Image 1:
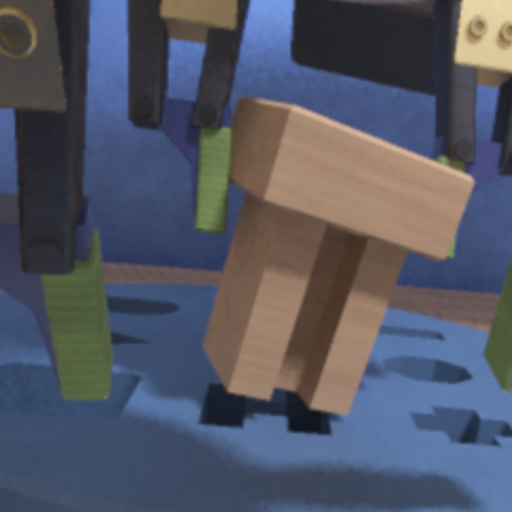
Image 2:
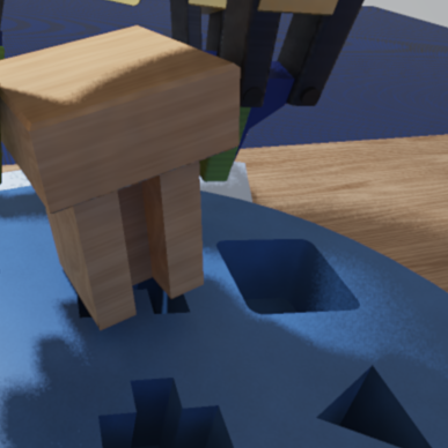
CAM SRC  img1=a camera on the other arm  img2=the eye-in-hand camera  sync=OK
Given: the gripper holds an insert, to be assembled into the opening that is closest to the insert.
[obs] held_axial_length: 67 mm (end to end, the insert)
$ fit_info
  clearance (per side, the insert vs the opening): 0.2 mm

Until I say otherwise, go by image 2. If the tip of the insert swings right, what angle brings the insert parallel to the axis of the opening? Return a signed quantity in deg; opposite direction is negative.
-11.8
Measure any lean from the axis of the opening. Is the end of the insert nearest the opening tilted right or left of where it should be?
right
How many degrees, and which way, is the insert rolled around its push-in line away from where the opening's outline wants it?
16.7° counterclockwise.
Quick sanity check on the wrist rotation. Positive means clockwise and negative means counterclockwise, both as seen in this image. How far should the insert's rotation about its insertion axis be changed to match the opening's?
16.7°
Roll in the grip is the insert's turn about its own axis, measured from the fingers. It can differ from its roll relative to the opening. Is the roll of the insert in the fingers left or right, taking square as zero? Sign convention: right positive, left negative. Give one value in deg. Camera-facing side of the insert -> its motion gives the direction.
14.7
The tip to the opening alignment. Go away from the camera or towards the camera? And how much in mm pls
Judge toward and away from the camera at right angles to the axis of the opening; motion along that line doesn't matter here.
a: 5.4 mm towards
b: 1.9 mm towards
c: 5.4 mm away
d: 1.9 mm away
c
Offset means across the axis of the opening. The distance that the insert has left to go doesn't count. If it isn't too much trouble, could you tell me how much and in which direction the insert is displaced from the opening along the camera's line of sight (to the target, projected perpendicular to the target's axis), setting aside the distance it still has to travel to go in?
5.4 mm toward the camera
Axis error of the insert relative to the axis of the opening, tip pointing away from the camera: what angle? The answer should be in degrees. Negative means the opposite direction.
3.2
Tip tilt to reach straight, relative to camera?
3.2° toward the camera.
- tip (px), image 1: [272, 380]
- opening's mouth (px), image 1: [266, 407]
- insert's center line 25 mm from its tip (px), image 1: [299, 295]
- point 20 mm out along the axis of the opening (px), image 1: [272, 337]
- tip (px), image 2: [128, 273]
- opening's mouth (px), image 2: [127, 278]
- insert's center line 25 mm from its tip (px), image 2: [118, 209]
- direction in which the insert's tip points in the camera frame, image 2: [0.12, 0.81, 0.58]
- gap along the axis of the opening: 6.5 mm
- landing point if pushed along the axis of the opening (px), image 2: [126, 288]
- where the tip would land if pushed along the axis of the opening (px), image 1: [270, 401]
